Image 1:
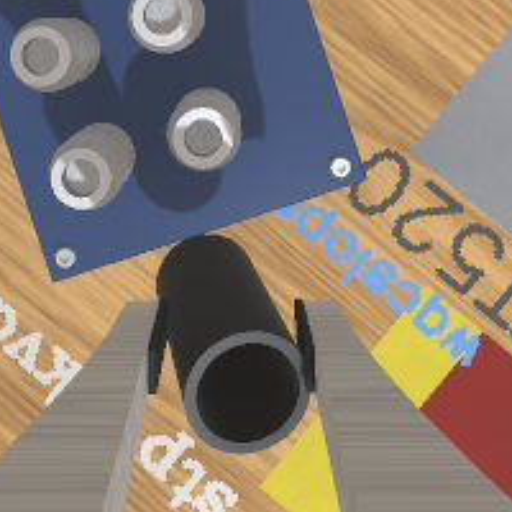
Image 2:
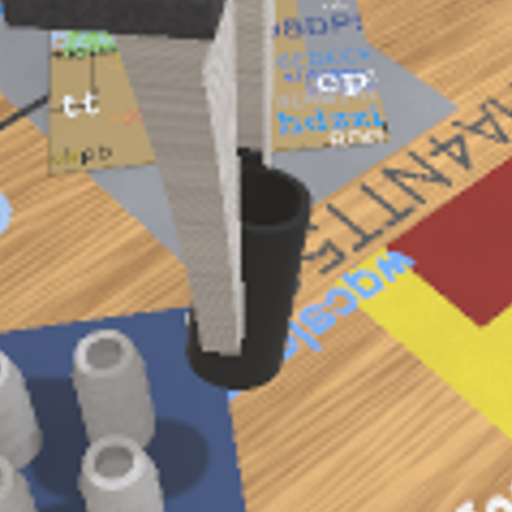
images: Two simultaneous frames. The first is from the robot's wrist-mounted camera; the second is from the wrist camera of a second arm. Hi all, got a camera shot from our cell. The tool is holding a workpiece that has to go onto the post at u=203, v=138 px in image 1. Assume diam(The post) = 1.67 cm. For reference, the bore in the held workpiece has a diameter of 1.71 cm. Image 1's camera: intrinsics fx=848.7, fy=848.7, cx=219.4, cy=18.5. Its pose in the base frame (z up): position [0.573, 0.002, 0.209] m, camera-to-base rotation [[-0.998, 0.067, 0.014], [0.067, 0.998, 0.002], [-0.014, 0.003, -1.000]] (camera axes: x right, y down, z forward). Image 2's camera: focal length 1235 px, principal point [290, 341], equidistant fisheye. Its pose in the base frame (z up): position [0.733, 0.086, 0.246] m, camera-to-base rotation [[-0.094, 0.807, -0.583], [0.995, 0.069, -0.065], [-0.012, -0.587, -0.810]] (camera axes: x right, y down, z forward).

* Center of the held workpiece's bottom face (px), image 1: [205, 281]
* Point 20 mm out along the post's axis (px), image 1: [199, 153]
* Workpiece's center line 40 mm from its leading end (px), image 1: [245, 385]
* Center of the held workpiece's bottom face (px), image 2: [234, 355]
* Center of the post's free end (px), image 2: [104, 353]
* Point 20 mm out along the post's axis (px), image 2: [91, 297]
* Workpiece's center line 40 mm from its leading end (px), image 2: [256, 206]
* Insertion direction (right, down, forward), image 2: [0.01, 0.59, 0.81]
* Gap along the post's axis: 4.8 mm
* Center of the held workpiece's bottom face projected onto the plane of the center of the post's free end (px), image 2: [235, 368]
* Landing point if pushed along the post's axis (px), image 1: [205, 274]
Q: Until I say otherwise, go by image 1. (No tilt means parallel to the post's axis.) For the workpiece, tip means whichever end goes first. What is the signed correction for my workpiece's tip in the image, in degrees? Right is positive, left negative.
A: 11.2°
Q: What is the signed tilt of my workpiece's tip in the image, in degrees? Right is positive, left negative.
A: -11.2°
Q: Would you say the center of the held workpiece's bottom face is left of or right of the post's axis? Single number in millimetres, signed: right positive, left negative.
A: 0.6
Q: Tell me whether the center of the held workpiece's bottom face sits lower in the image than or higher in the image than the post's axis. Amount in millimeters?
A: Lower, 29.3 mm
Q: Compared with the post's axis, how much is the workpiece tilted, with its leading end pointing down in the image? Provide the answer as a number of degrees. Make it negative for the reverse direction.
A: -6.9
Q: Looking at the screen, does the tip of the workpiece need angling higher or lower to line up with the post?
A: Lower
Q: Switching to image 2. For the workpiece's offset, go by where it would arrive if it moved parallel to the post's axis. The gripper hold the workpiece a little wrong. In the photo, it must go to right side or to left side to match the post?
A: Left side
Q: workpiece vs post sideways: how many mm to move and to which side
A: 27.8 mm, left
